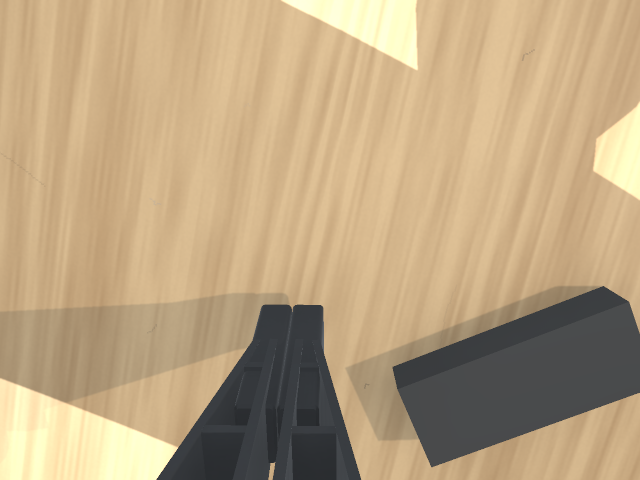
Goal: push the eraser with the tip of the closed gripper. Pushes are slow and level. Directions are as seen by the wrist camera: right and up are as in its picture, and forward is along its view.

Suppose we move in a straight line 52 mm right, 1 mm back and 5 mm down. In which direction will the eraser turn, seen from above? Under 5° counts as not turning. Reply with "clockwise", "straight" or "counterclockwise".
straight

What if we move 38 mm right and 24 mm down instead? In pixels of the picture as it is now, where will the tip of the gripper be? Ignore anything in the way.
(456, 431)

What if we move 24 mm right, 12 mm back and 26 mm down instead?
(406, 460)
